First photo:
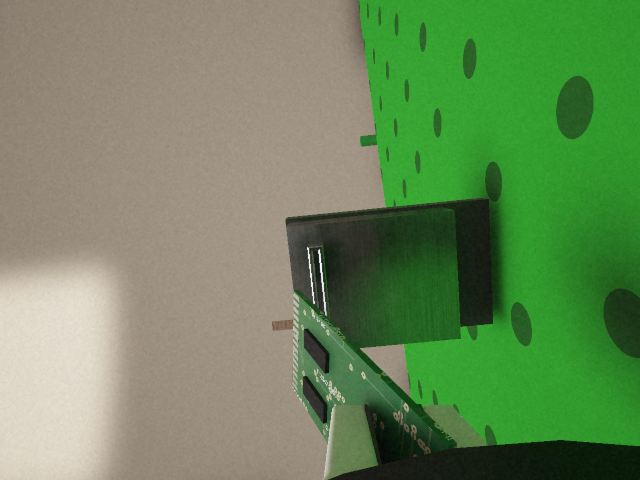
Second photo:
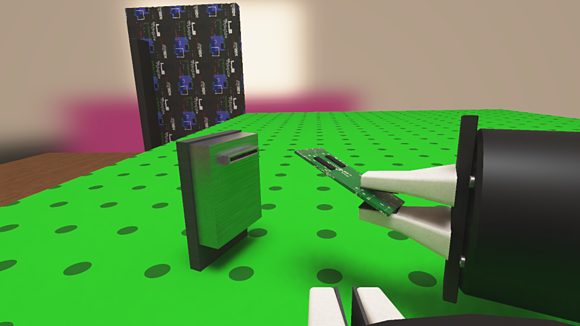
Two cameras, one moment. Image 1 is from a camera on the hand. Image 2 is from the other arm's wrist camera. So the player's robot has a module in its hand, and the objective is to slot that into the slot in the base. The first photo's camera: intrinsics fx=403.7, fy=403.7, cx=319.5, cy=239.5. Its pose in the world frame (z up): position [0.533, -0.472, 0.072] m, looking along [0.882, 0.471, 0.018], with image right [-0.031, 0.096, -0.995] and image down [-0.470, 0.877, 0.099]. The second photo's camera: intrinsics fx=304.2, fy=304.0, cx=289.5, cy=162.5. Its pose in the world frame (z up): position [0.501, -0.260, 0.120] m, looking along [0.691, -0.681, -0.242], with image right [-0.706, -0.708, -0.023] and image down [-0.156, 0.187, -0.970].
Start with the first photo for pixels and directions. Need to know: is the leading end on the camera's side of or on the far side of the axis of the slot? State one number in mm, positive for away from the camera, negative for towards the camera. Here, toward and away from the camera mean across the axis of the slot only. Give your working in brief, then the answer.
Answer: The first photo: leading end at (295, 340), slot at (319, 290)
The second photo: leading end at (308, 149), slot at (245, 155)
Let g be the gap along the axis, d the offset away from the first photo's camera, and s the offset to the right in the first photo
s ≈ -6.7 mm
In the first photo it looks 14.0 mm out along the axis: 0.28 g + 0.96 d + 0.07 s = 14.0
In the second photo it looks 36.9 mm out along the axis: 0.83 g - 0.56 d + 0.04 s = 36.9
Solving: g = 45.9 mm, d = 1.7 mm
Final answer: +1.7

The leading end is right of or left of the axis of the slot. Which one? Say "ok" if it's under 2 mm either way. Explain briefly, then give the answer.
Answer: Leading end at (295, 340), slot at (319, 290)
Gap along the axis ≈ 46.0 mm
Pushed straight in, it lands at (302, 293)
Its miss has a component of 16.9 px left
Scale that way ≈ 2.52 px/mm
Offset = 16.9 / 2.52 = 6.7 mm
Final answer: Left

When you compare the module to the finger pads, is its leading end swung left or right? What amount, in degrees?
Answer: Left, 26°

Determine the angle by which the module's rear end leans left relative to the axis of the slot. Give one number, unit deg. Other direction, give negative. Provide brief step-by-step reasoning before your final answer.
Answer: Leading end at (295, 340)
30 mm back along its center line: (346, 406)
If it were straight, that would be at (286, 397)
The difference has a component of 61.5 px right
At about 4.64 px/mm, that's 61.5 / 4.64 = 13.3 mm
Its rear end leans asin(13.3 / 30) = 26° that way, so its leading end points left
Final answer: -26

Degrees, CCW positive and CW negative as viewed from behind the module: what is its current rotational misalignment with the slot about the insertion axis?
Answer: -6°

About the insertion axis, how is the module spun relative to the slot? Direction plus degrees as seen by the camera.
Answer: CW 6°

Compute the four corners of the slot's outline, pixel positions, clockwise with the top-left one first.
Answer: (312, 251), (318, 251), (326, 328), (321, 328)

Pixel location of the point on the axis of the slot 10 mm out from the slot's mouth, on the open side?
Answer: (319, 298)

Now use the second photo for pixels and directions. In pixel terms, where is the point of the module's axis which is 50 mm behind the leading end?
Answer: (380, 197)

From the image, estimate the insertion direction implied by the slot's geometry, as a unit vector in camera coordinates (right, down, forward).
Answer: [-0.90, -0.09, 0.43]

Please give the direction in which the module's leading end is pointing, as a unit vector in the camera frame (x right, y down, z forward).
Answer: [-0.74, -0.52, 0.43]

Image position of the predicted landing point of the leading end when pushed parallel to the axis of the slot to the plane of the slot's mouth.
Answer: (244, 145)

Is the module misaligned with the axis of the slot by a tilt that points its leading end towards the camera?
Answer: No

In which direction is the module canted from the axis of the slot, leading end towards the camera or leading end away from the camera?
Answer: Away

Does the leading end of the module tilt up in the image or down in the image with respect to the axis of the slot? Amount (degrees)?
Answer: Up, 27°
